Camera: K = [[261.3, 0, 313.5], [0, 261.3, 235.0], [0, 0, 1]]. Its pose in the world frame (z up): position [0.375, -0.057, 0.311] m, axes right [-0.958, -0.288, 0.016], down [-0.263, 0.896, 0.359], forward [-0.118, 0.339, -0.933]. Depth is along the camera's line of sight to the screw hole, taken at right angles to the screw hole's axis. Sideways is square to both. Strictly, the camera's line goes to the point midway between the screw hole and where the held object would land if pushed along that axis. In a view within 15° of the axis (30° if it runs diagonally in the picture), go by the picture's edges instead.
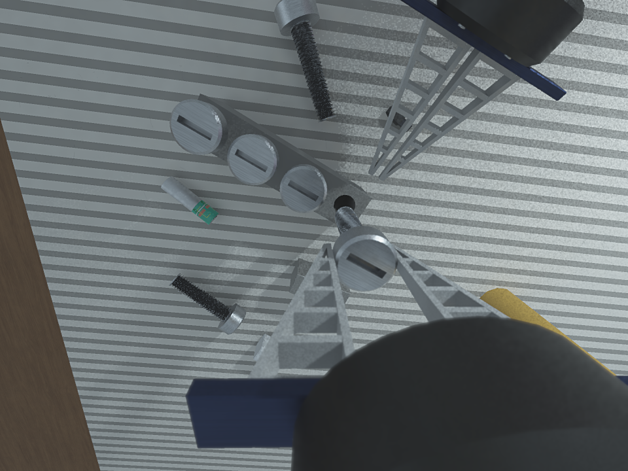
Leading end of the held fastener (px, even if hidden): [344, 216]
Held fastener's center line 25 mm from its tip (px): [348, 224]
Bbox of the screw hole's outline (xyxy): [333, 194, 355, 215]
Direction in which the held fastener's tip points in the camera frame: [-0.02, -0.36, 0.93]
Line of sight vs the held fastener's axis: 18 degrees

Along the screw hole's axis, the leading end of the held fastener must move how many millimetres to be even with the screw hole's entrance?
Unclear at this size: roughly 7 to 34 mm. A closer look would help.

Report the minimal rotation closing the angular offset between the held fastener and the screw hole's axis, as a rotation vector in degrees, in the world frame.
[0, 0, 0]

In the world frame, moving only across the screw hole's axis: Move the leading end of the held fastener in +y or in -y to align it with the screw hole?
-y

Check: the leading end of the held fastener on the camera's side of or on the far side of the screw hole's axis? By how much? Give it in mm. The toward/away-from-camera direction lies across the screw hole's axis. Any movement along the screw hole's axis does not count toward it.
6.1 mm to the far side

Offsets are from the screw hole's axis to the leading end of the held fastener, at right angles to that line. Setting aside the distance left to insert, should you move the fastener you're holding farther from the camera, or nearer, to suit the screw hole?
Nearer

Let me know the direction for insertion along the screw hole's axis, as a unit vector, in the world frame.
[0.00, 0.00, -1.00]

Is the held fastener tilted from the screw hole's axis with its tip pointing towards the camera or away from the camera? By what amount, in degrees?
0 degrees

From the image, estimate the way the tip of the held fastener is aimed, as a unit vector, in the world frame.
[0.00, 0.00, -1.00]
